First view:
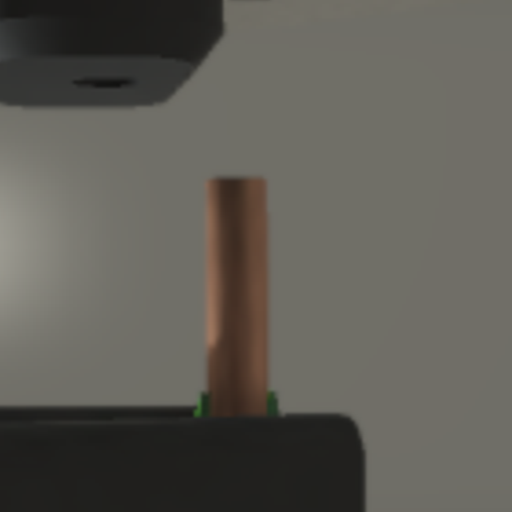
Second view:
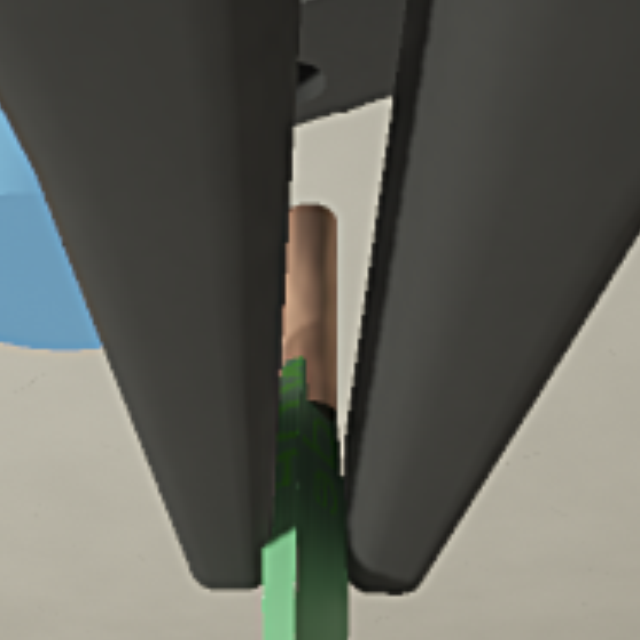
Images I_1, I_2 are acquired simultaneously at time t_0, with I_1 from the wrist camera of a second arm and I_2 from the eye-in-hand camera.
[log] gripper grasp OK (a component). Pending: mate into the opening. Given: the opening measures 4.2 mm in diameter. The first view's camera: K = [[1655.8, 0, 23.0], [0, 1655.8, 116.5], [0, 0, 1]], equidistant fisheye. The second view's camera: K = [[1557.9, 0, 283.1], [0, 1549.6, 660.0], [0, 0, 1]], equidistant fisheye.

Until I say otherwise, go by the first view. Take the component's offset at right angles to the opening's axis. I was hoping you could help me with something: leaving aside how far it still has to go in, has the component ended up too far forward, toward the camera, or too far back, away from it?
back
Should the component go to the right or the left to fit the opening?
It should go to the left.
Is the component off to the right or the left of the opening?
It's off to the right.
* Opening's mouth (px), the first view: (108, 82)
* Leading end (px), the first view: (236, 179)
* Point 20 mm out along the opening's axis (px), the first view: (109, 433)
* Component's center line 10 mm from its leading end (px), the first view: (237, 349)
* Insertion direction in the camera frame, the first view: [0.00, -0.99, 0.11]
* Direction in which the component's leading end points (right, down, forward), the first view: [0.00, -0.99, 0.11]
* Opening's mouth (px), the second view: (294, 82)
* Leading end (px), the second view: (309, 218)
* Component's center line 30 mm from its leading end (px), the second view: (306, 628)
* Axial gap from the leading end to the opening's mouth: 5.4 mm
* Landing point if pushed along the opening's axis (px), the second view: (310, 157)
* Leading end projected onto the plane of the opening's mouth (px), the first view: (235, 88)
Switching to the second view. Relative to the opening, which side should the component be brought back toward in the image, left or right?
Left
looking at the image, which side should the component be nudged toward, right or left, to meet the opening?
left
